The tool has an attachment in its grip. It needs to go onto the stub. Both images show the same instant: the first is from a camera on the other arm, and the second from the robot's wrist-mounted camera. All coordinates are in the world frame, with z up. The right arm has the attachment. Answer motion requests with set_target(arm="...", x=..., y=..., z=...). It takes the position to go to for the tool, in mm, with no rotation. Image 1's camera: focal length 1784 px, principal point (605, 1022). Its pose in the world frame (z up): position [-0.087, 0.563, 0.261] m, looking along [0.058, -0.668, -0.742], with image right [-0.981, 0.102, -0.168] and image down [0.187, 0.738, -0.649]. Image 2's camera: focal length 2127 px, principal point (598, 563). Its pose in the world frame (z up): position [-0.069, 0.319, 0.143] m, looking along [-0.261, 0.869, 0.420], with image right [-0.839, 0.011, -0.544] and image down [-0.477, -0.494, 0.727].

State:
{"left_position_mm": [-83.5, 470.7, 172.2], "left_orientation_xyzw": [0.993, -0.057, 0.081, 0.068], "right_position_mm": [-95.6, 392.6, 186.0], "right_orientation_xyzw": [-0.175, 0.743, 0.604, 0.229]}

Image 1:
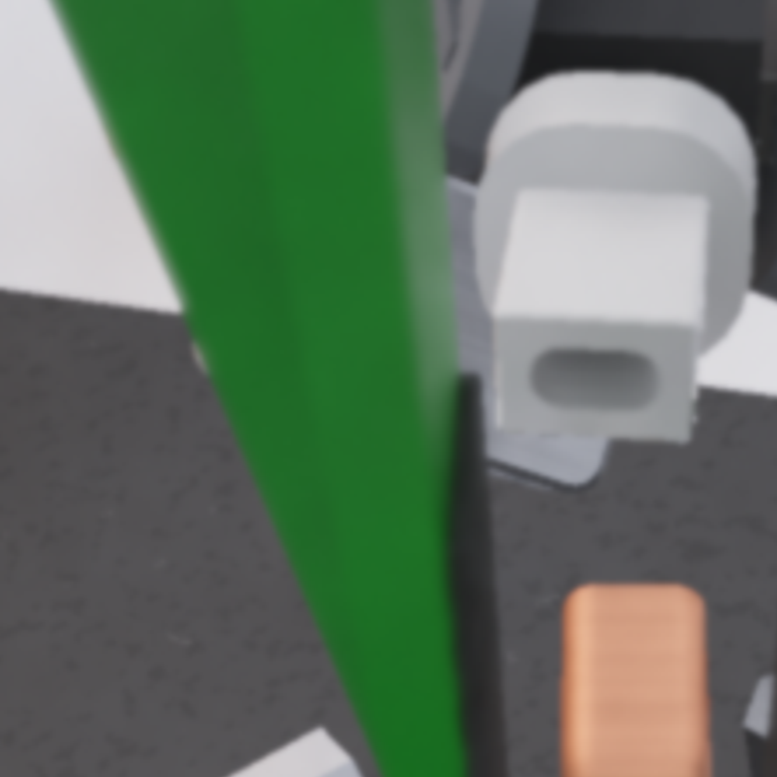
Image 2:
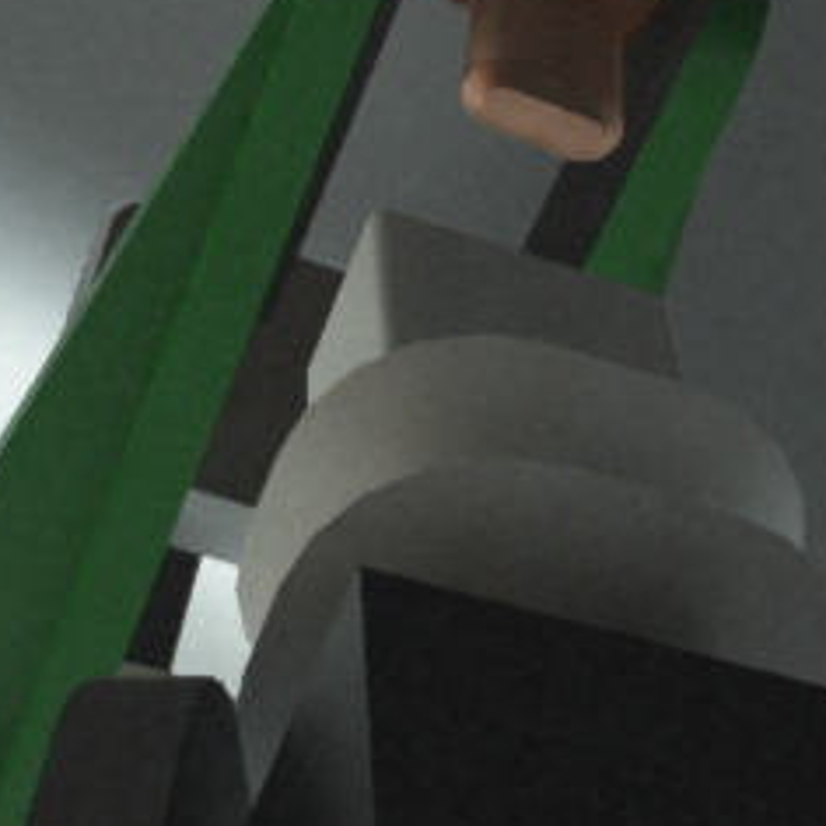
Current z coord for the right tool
186.0 mm

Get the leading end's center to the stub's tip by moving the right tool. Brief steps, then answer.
Now at [-95.6, 392.6, 186.0]
Move by [0.3, 24.8, -4.6]
x: -95.6 + 0.3 = -95.3
y: 392.6 + 24.8 = 417.4
z: 186.0 - 4.6 = 181.4
Answer: set_target(arm="right", x=-95.3, y=417.4, z=181.4)
